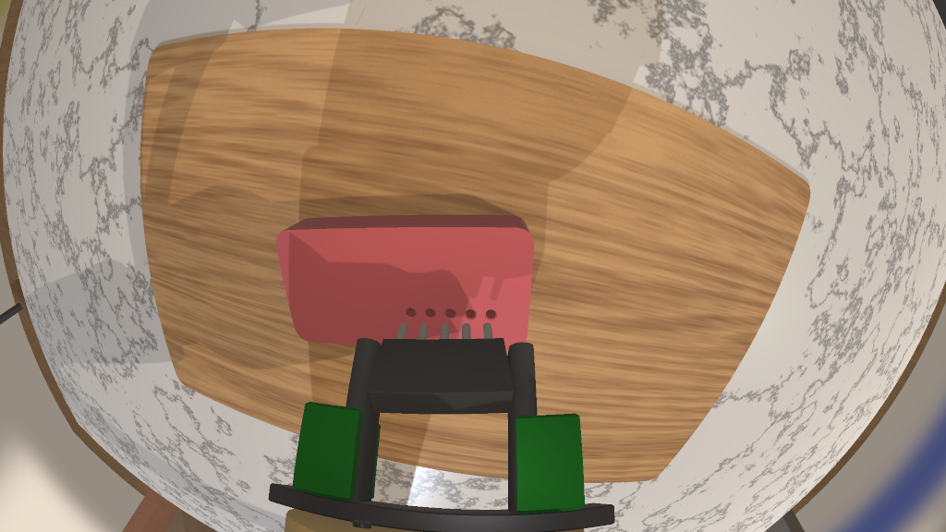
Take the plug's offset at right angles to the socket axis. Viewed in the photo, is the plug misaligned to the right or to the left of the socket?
Left
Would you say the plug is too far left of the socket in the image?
Yes
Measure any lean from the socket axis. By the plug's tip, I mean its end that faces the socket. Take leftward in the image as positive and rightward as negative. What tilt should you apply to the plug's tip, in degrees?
-4°
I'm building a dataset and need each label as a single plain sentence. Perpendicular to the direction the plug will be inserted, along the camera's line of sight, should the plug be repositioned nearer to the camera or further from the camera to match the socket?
It should be repositioned nearer to the camera.
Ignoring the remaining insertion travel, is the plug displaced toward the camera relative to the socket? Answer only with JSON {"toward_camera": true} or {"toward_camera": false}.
{"toward_camera": false}
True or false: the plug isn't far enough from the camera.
False
